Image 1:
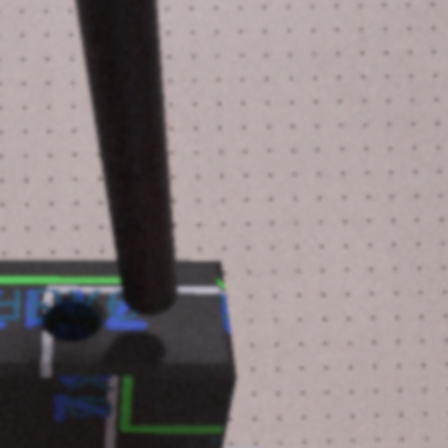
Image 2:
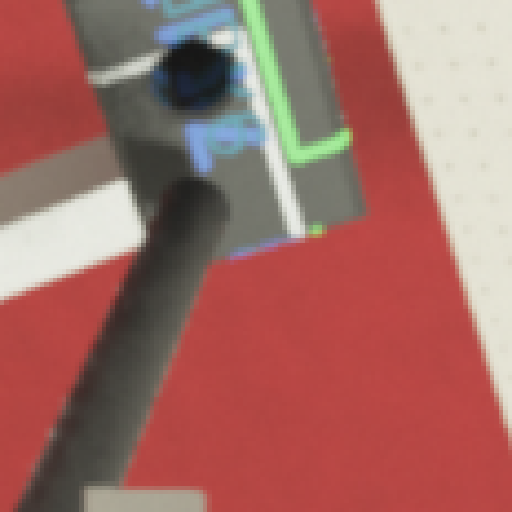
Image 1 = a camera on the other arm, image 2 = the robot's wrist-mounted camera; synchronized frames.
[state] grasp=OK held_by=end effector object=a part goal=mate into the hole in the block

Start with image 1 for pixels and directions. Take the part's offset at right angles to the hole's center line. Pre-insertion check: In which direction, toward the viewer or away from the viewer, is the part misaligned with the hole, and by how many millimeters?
Toward the viewer, 2.2 mm

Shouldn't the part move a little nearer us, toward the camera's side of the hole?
No

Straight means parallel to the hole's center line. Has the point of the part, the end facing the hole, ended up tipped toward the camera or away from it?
Away from it

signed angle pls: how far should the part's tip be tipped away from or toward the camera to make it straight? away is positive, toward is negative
-13°

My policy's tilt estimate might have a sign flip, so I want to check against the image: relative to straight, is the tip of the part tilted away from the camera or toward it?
The tip is tilted away from the camera.

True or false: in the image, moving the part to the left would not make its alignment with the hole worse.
True

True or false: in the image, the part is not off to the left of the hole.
True

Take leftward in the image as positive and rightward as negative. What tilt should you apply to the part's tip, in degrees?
8°

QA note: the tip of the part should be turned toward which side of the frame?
Left
